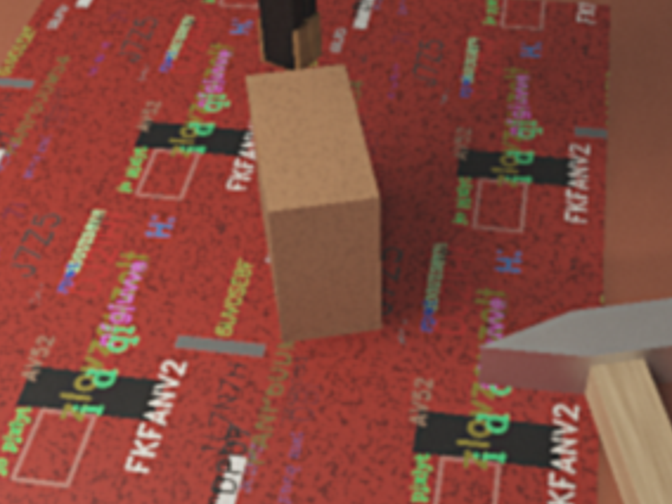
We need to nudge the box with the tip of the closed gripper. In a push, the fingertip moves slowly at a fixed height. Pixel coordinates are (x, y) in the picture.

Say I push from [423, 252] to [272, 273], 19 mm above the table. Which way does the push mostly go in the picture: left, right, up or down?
left

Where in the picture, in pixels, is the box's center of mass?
[313, 202]

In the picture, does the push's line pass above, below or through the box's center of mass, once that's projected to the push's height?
Below it

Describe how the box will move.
It slides, and turns clockwise by about 55° (seen from above).
